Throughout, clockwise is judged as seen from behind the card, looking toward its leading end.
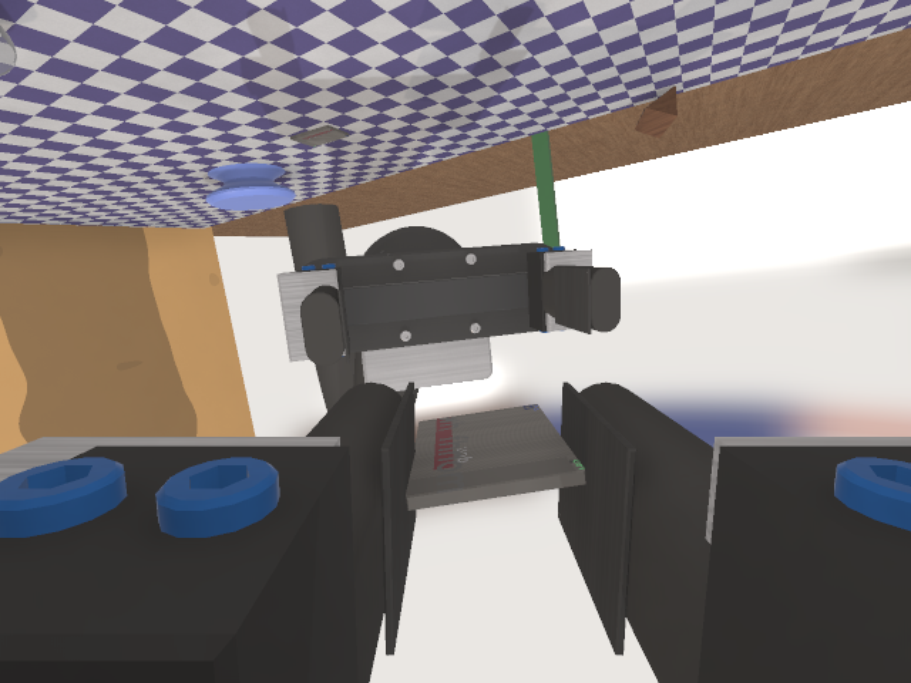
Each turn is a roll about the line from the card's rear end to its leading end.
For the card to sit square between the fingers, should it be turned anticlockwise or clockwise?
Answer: Clockwise

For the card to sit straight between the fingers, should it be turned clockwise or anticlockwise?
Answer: Clockwise
